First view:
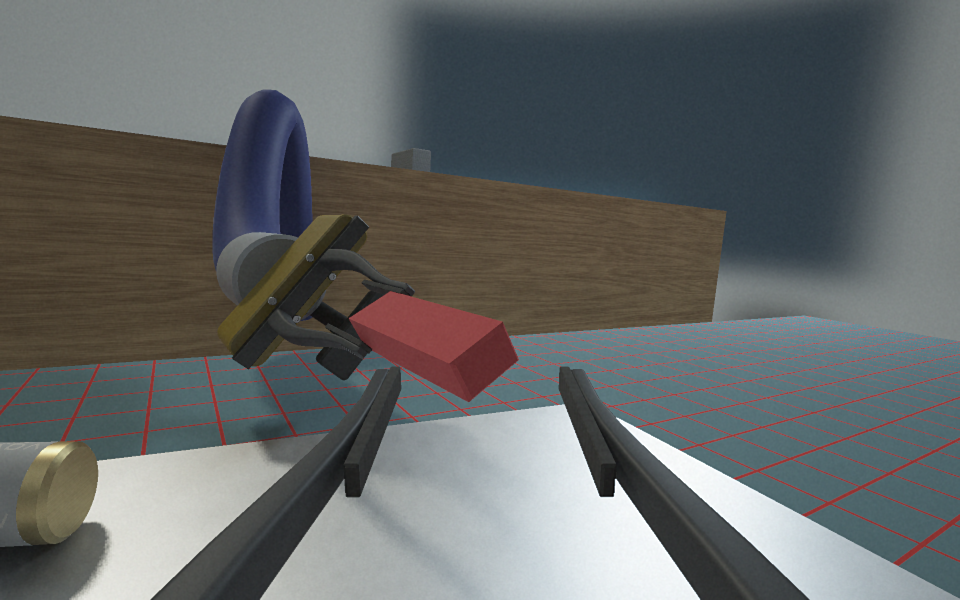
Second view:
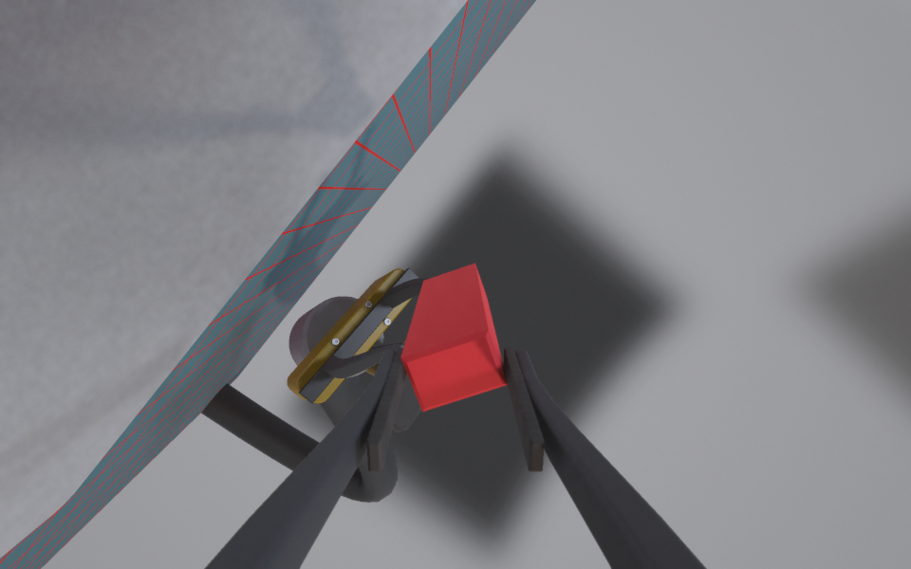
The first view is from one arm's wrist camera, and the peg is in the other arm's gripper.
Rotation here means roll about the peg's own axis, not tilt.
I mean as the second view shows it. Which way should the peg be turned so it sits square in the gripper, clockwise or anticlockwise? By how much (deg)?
19° clockwise
